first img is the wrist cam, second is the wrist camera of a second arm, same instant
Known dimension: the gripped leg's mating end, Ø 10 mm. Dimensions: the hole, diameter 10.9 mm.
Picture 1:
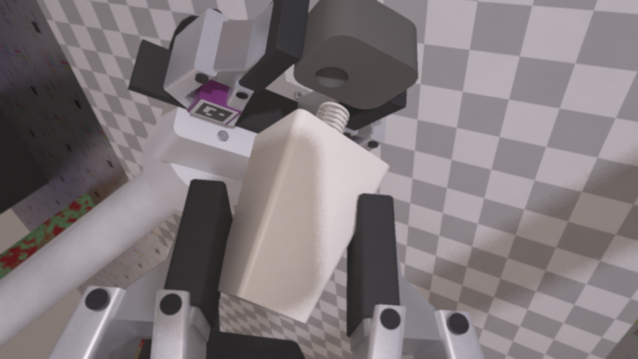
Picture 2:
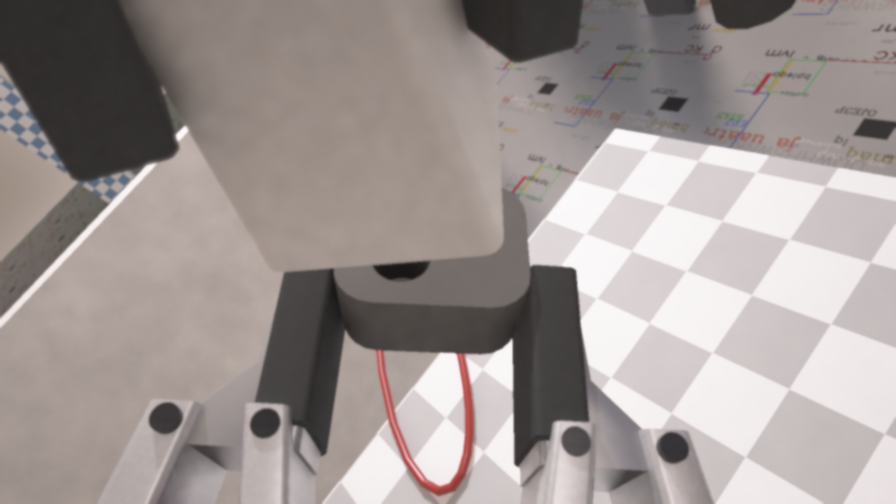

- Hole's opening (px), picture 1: (331, 77)
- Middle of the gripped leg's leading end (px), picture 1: (335, 110)
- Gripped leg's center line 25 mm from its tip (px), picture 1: (307, 180)
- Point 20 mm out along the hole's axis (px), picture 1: (328, 132)
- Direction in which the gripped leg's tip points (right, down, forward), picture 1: [0.33, -0.87, 0.35]
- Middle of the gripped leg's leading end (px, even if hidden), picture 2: (412, 217)
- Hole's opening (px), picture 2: (400, 257)
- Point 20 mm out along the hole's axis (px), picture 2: (399, 180)
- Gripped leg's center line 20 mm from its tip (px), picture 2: (376, 140)
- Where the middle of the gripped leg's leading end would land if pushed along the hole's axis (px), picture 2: (412, 258)
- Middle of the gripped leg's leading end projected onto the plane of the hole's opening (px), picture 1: (336, 80)
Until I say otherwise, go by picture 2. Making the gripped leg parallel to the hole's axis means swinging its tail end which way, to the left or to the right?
Right
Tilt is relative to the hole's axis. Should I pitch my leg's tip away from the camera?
No.
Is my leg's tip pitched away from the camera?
Yes.
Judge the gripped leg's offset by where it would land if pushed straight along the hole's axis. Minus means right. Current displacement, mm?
-2.1 mm
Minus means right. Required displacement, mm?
2.1 mm
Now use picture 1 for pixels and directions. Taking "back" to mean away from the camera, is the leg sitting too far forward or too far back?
too far back
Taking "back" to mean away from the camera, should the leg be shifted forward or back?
forward
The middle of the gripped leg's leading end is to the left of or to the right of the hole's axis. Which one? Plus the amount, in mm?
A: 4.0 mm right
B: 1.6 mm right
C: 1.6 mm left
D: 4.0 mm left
B
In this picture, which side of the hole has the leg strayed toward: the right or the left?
It has strayed toward the right.
